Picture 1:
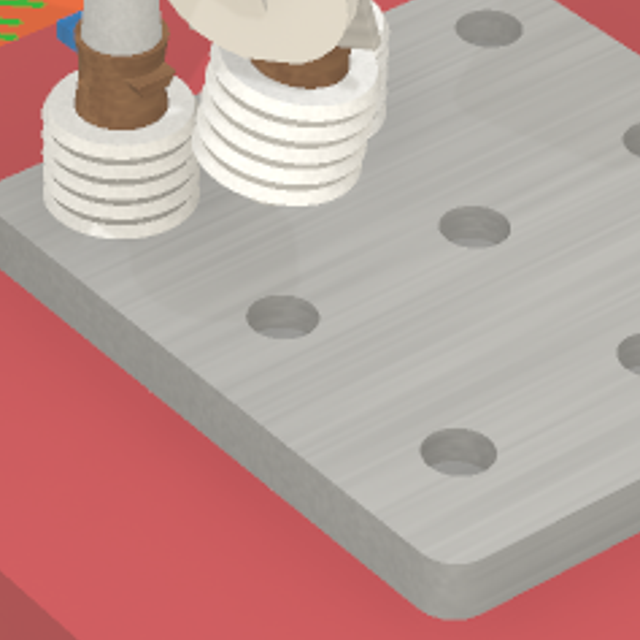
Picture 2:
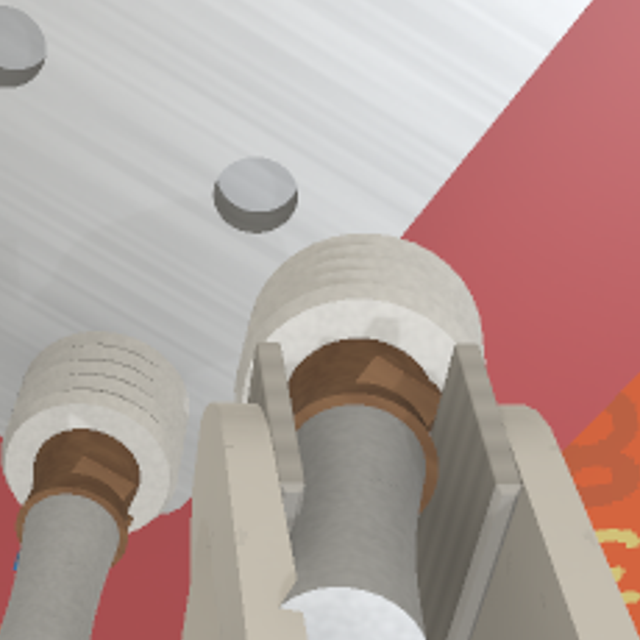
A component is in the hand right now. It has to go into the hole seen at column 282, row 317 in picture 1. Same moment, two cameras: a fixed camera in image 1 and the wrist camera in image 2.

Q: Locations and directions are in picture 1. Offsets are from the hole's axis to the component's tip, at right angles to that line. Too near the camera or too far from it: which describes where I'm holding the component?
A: Too near the camera.
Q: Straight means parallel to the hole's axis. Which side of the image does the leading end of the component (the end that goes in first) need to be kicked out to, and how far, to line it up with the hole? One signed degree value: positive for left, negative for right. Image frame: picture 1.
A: -9°
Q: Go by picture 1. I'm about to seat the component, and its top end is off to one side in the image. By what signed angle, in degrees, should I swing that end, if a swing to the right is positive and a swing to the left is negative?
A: -9°
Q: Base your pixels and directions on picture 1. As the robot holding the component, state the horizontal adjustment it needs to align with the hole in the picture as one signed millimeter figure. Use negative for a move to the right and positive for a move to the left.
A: -2 mm
